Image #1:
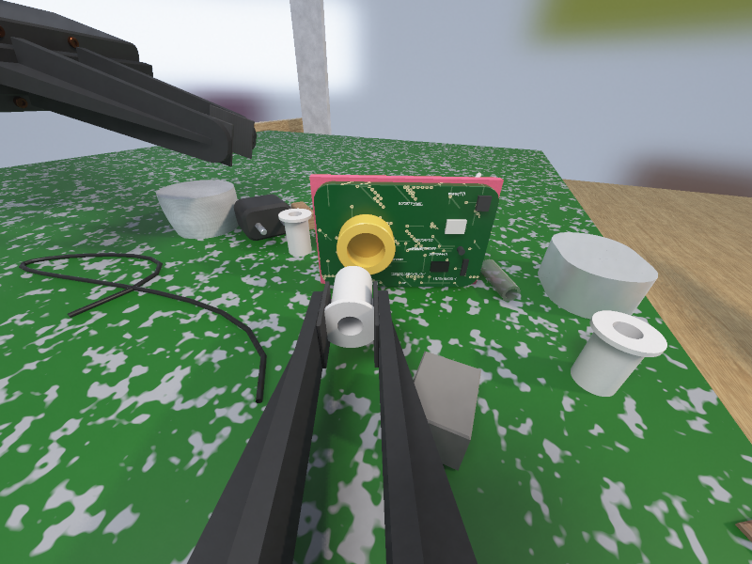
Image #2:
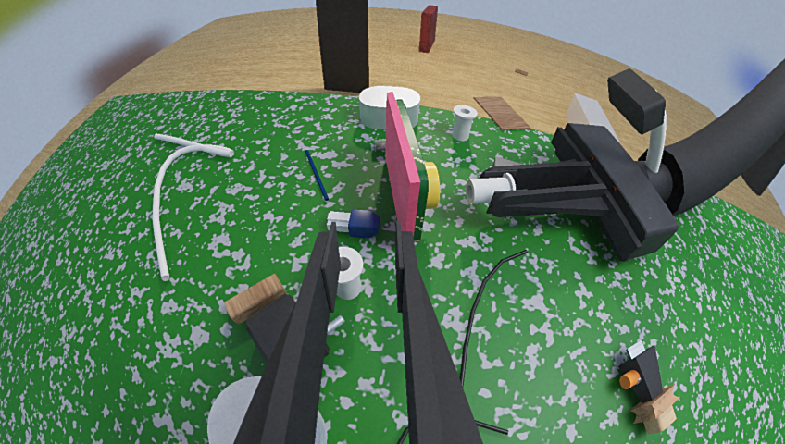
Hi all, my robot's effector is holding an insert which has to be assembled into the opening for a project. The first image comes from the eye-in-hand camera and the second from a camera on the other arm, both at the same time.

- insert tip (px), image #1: (353, 281)
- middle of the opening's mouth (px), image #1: (365, 250)
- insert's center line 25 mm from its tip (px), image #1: (350, 319)
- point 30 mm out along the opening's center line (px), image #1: (365, 284)
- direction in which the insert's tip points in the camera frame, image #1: [-0.03, -0.56, 0.83]
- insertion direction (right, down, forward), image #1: [-0.02, -0.56, 0.83]
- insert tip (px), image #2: (469, 191)
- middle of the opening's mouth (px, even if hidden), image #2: (433, 185)
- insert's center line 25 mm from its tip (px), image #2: (503, 189)
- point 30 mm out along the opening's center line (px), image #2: (477, 182)
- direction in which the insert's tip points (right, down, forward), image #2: [-0.99, 0.09, -0.11]
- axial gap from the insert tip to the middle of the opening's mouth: 23.8 mm
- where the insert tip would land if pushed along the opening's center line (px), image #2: (435, 194)
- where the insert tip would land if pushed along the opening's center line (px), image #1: (355, 255)
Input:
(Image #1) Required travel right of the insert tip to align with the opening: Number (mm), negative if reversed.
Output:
+5.2
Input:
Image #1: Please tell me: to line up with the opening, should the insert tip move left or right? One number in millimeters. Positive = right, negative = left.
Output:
+5.2
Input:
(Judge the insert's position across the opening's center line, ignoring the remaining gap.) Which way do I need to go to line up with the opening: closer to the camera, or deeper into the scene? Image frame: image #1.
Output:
Closer to the camera.
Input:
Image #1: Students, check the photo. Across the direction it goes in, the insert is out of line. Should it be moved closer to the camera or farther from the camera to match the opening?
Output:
Closer
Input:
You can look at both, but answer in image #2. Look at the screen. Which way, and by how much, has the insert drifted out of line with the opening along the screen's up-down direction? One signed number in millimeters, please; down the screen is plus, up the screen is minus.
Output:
+5.9 mm
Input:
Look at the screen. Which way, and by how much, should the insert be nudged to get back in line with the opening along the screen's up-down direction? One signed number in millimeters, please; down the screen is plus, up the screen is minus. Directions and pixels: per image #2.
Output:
-5.9 mm
